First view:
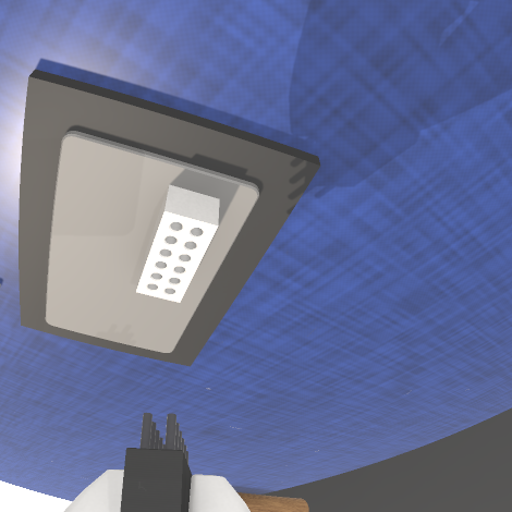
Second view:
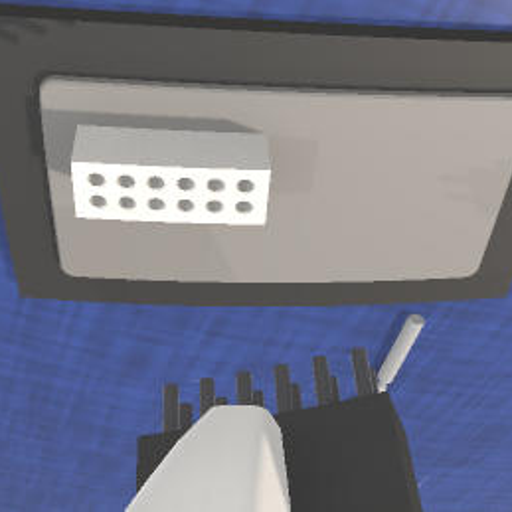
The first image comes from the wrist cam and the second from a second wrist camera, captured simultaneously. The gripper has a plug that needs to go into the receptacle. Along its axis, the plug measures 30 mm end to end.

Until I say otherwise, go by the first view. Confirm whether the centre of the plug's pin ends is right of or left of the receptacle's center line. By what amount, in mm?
3.2 mm right
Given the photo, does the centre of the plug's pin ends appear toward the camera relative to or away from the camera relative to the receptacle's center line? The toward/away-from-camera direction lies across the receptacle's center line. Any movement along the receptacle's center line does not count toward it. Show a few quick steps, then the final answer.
The first view: leading end at [168, 435], receptacle at [172, 262]
The second view: leading end at [268, 381], receptacle at [170, 195]
Let g be the gap along the axis, d the offset away from the first view's camera, and s the offset to the right in the first view
s ≈ 3.2 mm
In the first view it looks 40.5 mm out along the axis: 0.76 g + 0.64 d - 0.01 s = 40.5
In the second view it looks 13.0 mm across the axis (right is positive): 0.98 d - 0.22 s = 13.0
Solving: g = 41.6 mm, d = 14.0 mm
So: Away
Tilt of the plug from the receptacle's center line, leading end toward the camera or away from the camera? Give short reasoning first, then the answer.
Leading end at [168, 435]
10 mm back along its center line: [165, 475]
If it were straight, that would be at [165, 475]
The difference has a component of 0.3 px toward the camera
At about 0.94 px/mm, that's 0.3 / 0.94 = 0.3 mm
Its back end leans asin(0.3 / 10) = 2° that way, so its leading end points away from the camera
So: Away
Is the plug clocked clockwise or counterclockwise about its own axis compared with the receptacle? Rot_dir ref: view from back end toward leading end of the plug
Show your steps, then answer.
Across its leading end, its midline runs from [153, 434] to [183, 435]
Matched to the receptacle, that would run from [153, 432] to [182, 437]
So it's rolled about 21° counterclockwise
So: Counterclockwise
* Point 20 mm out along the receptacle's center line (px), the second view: [168, 285]
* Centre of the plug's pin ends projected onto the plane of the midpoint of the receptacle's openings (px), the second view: [249, 172]
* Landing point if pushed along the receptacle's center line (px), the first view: [181, 295]
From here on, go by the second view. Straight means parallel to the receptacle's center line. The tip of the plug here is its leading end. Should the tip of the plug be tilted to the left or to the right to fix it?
The tip should be tilted to the left.
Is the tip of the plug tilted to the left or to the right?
The tip is tilted to the right.
